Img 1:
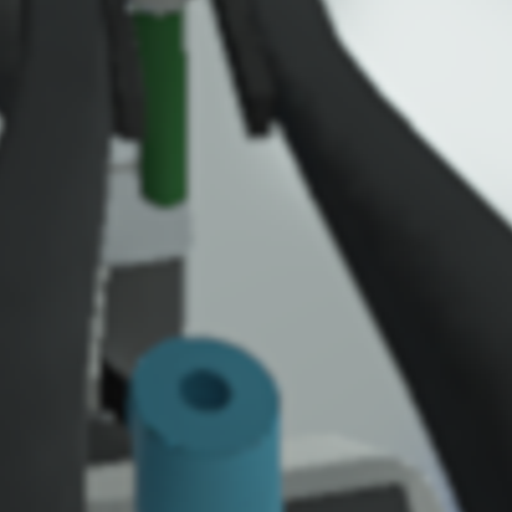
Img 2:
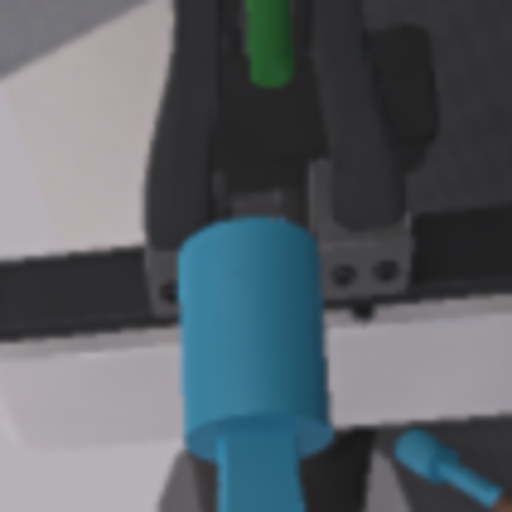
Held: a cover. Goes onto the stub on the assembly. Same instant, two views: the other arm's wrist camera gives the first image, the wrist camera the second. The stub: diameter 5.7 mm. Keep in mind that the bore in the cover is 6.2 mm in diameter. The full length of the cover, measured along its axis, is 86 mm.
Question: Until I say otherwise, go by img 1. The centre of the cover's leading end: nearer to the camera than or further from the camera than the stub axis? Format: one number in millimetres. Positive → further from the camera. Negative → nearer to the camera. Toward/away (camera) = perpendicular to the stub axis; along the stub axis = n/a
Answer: 1

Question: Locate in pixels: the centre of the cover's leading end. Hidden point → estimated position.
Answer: (205, 390)

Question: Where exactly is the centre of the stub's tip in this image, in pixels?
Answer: (163, 198)

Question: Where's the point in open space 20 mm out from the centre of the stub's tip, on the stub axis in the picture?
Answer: (166, 351)

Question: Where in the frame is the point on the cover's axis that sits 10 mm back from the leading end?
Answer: (205, 460)

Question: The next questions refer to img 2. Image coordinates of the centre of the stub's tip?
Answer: (273, 78)

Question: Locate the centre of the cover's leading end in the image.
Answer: (248, 254)

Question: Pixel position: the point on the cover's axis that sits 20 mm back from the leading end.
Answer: (255, 406)

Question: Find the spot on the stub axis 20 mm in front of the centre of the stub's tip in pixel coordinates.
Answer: (281, 211)

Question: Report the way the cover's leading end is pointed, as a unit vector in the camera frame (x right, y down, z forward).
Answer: [0.00, -0.95, 0.31]

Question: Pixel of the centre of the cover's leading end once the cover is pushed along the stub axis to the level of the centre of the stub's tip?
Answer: (239, 79)

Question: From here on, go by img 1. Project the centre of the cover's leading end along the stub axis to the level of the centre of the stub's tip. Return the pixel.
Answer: (203, 195)

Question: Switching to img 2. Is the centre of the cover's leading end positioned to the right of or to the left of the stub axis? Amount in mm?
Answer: Left, 4 mm
